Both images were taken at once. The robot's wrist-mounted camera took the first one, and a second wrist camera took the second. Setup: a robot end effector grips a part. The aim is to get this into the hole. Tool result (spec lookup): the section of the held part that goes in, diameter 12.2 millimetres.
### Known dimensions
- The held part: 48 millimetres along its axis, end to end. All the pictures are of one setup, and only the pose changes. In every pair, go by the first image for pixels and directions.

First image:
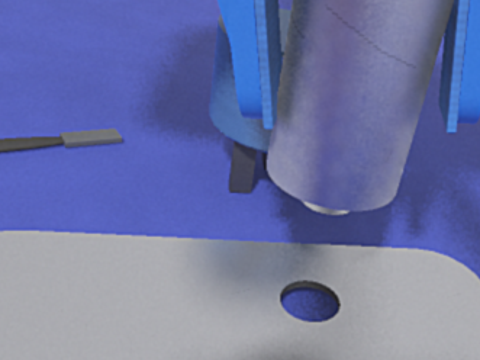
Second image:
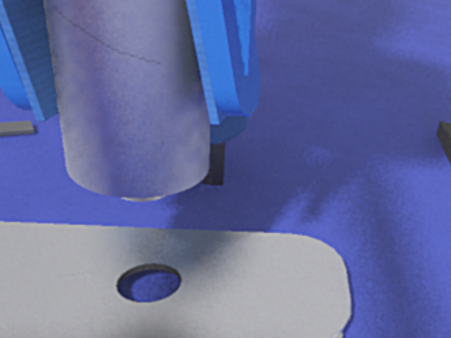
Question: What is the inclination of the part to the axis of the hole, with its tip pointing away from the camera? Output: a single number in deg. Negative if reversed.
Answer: 0.0
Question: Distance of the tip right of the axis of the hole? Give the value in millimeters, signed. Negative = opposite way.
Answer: -1.4

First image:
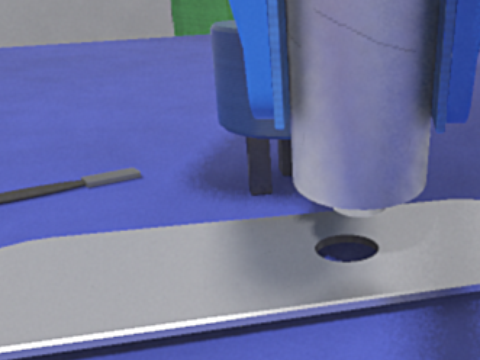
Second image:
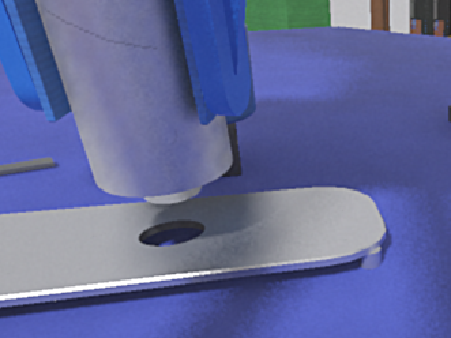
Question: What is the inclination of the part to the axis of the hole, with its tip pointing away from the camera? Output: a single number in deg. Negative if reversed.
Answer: +8.0
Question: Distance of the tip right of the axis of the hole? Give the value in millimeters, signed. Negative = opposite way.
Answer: +2.7

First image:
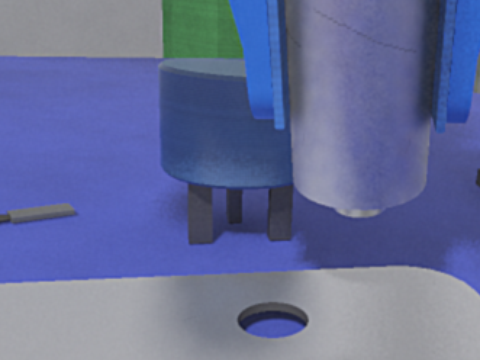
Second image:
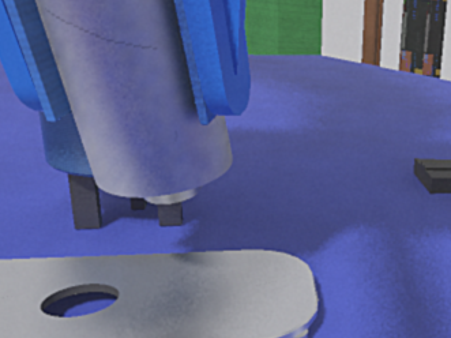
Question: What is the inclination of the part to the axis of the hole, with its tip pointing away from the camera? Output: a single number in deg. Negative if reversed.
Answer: +10.8
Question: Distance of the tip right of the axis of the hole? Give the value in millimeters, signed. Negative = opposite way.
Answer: +15.7

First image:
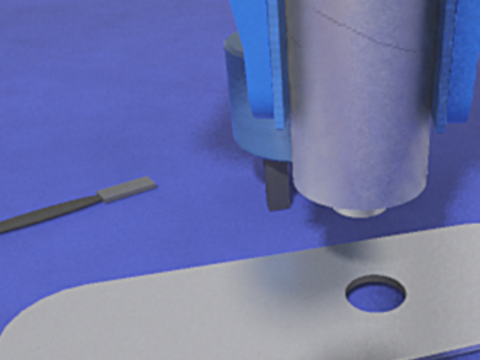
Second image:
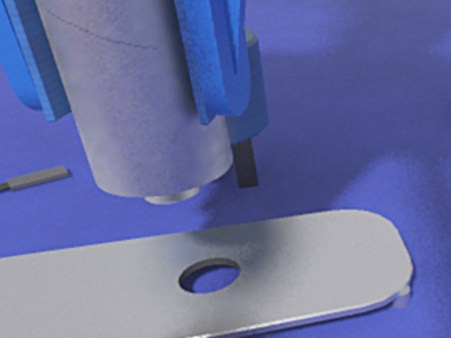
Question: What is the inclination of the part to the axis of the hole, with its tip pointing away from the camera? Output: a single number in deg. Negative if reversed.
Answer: 0.0
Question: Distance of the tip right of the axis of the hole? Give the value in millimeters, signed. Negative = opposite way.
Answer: -3.9

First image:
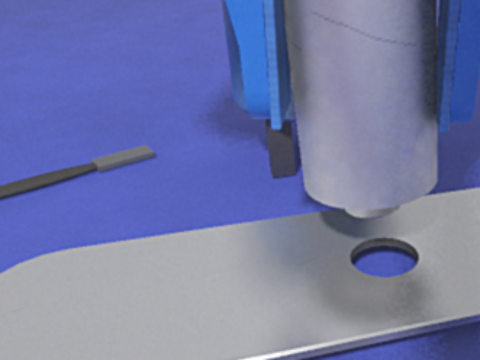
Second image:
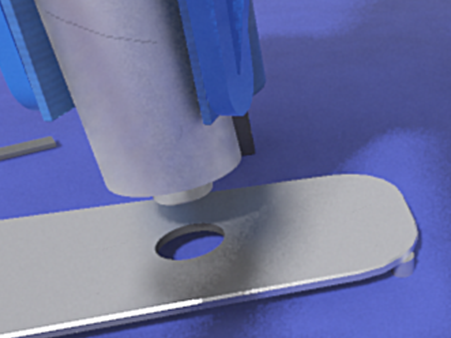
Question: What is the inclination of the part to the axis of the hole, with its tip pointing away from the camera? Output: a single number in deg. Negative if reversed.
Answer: -1.9
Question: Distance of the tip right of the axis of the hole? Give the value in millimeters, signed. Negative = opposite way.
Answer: -2.4
